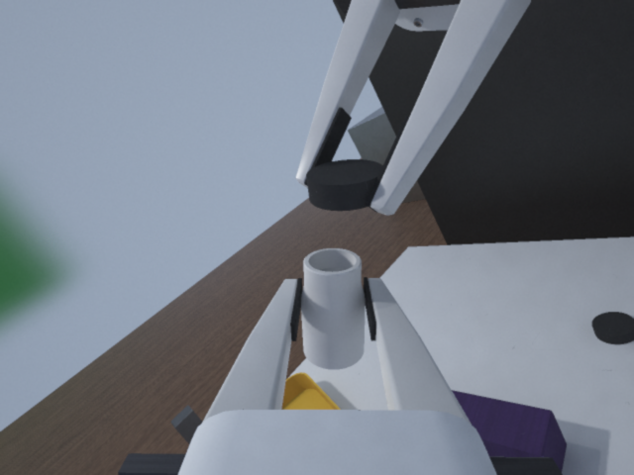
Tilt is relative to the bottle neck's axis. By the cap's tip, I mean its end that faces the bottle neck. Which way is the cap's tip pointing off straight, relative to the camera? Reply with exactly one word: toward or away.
away

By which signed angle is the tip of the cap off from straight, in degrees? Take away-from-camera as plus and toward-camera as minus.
+5°

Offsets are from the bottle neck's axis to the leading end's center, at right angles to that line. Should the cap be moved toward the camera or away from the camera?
toward the camera

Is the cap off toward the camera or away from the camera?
away from the camera

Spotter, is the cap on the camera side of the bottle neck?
No

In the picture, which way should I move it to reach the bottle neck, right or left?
left

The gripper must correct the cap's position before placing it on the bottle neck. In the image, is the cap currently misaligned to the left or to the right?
To the right

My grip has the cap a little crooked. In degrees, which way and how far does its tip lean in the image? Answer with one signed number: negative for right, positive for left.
-4°
